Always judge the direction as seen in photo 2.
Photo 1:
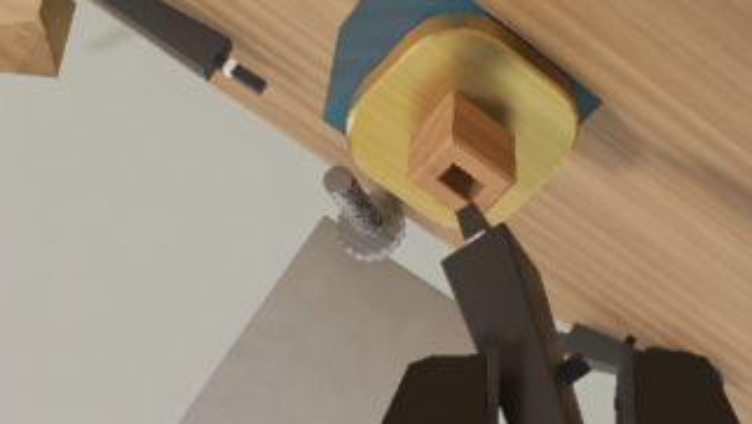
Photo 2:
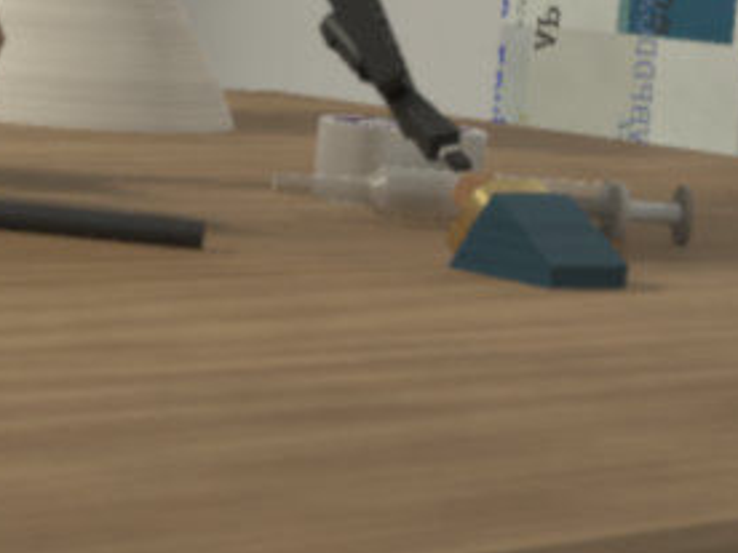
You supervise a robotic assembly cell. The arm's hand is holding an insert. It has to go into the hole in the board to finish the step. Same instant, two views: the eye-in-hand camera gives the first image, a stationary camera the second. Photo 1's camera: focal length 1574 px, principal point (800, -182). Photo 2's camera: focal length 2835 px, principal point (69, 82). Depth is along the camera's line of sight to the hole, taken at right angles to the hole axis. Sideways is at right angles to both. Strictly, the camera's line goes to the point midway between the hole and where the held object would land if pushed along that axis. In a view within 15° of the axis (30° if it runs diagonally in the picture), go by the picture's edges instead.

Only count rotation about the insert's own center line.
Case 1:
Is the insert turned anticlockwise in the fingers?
no
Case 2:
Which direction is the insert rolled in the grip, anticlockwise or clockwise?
clockwise
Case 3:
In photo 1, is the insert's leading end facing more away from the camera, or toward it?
away
